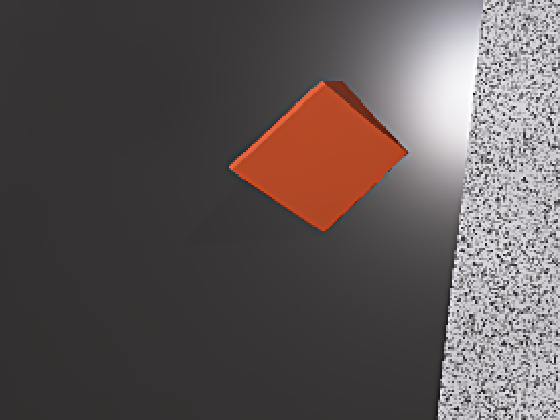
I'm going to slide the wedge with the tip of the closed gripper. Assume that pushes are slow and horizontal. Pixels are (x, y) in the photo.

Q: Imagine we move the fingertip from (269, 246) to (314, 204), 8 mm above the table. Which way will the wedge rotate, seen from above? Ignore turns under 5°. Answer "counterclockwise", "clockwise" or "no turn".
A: counterclockwise
